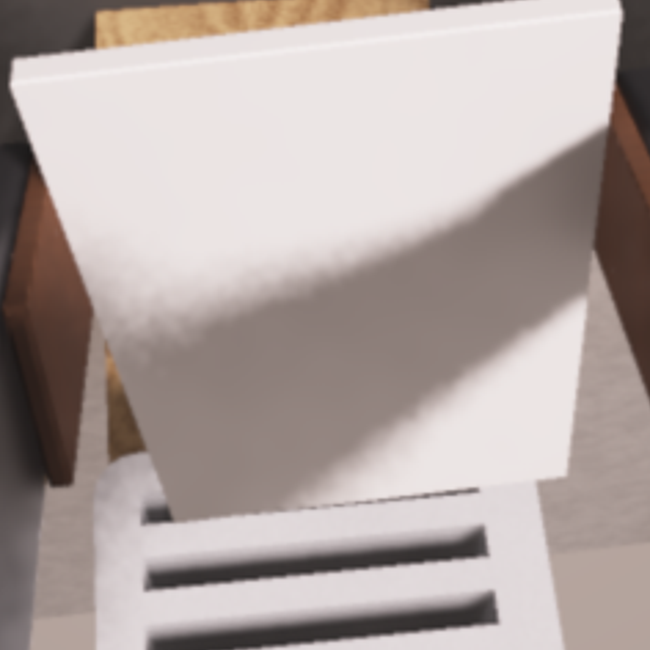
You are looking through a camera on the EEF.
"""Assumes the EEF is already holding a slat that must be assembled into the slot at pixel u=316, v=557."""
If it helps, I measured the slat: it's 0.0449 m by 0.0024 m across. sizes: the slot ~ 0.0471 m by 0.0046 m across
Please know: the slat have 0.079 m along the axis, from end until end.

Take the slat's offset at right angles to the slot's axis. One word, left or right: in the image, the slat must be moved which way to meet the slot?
left
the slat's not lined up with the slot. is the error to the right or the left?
to the right
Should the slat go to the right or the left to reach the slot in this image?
The left
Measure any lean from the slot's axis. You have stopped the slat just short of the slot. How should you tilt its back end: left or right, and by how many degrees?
Right, 5°
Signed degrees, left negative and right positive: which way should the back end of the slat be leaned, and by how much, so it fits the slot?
+5°
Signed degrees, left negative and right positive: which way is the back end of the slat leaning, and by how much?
-5°
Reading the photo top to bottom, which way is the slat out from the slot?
Toward the bottom
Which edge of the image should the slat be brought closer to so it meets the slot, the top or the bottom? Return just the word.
top
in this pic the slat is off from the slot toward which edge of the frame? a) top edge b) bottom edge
b
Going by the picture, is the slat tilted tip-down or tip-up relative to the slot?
tip-down
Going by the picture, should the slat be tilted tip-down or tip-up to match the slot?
tip-up
